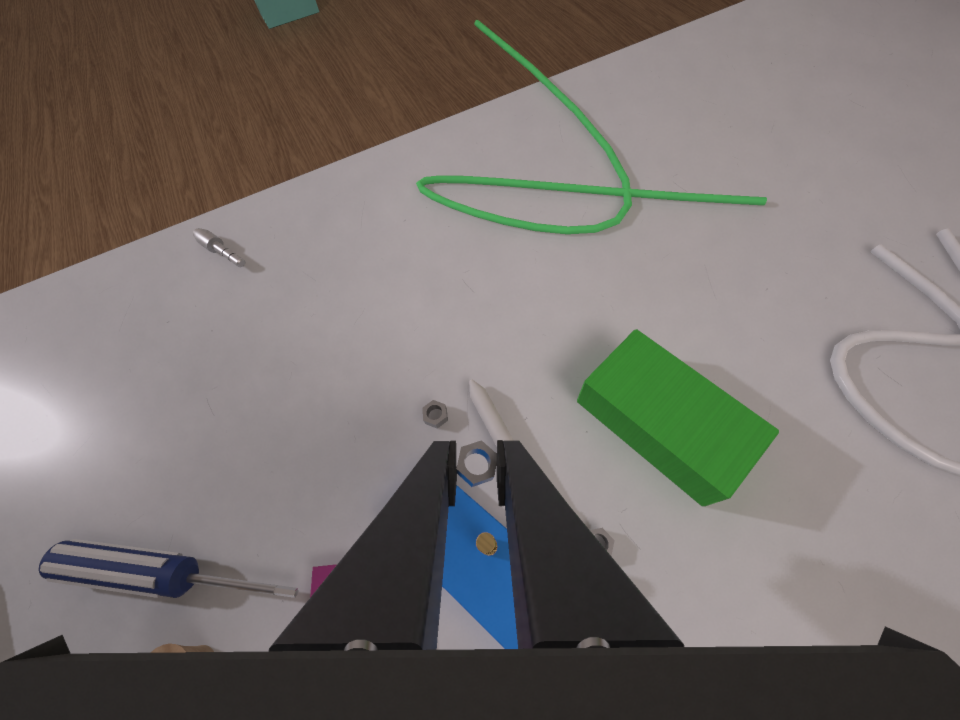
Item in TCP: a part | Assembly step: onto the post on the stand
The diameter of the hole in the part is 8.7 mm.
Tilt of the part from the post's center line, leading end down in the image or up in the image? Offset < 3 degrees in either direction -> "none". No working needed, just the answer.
none
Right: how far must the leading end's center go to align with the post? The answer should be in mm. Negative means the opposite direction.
+1
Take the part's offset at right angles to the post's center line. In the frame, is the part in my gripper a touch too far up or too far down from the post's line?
up
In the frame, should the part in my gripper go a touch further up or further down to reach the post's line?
down
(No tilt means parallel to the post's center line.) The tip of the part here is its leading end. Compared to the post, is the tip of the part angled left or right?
Left.
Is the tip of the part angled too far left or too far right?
Too far left
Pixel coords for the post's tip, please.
(485, 542)
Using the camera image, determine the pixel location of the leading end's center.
(475, 466)
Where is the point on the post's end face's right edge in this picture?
(495, 542)
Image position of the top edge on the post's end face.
(485, 532)
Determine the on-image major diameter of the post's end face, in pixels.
21
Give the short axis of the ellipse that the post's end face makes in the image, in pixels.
19
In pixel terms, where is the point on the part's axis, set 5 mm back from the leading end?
(477, 462)
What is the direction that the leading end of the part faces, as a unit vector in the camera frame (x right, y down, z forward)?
[-0.09, 0.44, 0.89]
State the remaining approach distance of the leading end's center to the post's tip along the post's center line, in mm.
Hard to tell when looking along the axis: about 33 to 52 mm. A side view would help.
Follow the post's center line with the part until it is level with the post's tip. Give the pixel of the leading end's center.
(482, 484)
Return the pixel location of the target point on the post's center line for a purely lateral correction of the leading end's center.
(479, 536)
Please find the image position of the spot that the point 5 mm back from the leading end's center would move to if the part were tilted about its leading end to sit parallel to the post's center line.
(474, 462)
